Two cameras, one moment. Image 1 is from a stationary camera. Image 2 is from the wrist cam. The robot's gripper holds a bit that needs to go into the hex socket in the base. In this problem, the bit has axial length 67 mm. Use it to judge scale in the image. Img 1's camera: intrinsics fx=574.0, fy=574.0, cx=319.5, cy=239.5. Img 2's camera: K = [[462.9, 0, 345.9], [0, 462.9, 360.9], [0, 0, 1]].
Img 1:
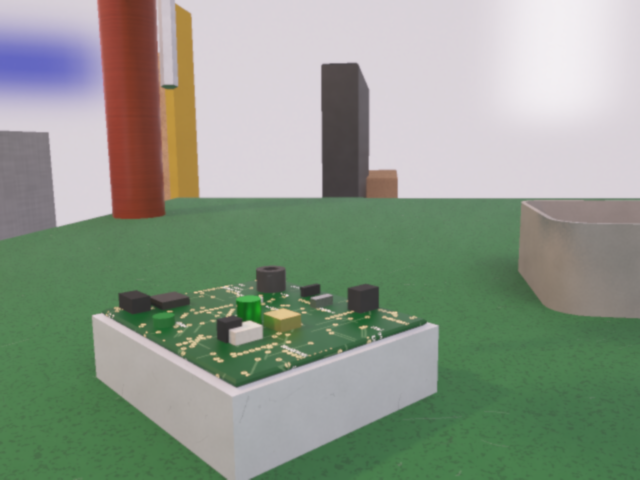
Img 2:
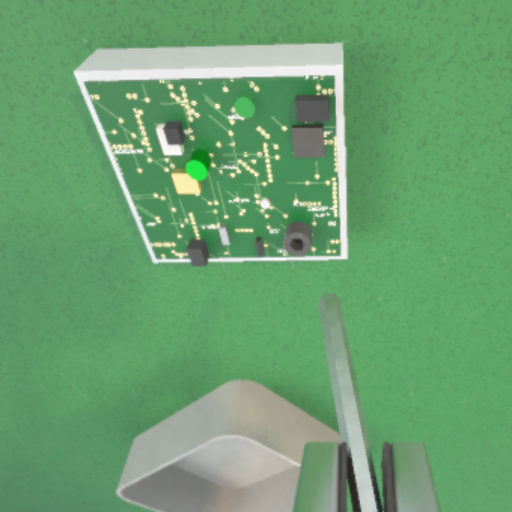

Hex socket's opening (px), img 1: [270, 268]
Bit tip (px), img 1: [169, 87]
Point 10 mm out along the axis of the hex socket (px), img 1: [270, 242]
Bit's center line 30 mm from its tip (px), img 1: [166, 2]
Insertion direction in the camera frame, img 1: [0.01, 0.99, 0.16]
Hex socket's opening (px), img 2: [297, 244]
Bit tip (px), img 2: [328, 299]
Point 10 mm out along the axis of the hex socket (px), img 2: [295, 259]
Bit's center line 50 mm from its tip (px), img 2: [362, 479]
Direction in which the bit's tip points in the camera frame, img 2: [-0.16, -0.81, 0.57]
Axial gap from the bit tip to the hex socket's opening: 66.7 mm
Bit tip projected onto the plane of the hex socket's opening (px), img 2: [333, 173]
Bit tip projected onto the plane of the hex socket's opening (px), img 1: [178, 274]

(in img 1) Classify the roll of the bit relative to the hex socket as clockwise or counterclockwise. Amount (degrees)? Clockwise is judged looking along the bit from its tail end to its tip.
Clockwise, 1.2 degrees

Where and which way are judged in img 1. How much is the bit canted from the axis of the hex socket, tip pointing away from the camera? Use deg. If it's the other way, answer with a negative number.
-10.5

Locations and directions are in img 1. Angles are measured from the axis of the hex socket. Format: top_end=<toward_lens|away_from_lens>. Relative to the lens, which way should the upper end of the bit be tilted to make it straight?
top_end=toward_lens

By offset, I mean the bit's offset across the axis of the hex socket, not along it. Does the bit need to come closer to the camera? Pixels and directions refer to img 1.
No.

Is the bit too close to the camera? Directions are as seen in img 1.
Yes.

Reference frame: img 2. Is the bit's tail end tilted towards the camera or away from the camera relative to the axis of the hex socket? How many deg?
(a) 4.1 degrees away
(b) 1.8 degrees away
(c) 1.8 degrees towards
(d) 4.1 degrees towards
a

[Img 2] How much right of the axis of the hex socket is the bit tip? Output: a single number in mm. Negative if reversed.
11.4

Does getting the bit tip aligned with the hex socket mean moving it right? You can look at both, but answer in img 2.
No
